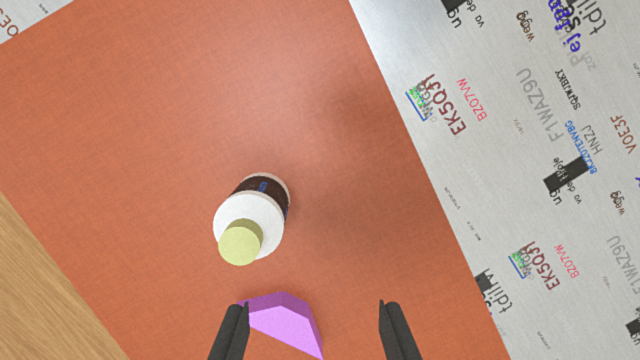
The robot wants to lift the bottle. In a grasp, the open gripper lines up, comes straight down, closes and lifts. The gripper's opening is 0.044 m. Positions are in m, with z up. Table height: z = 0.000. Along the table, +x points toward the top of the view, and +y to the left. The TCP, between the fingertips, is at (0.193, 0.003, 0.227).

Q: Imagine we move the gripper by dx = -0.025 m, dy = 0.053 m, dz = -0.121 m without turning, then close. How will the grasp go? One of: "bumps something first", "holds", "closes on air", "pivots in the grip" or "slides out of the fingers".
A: holds

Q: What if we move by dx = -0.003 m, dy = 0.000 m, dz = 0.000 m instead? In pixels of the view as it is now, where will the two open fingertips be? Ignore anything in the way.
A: (249, 323) and (378, 321)

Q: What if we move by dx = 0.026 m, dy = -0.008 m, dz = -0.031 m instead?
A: (278, 213) and (385, 212)

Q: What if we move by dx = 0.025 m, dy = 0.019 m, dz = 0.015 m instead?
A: (166, 273) and (324, 271)

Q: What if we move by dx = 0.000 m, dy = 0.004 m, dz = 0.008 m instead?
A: (231, 331) and (369, 329)
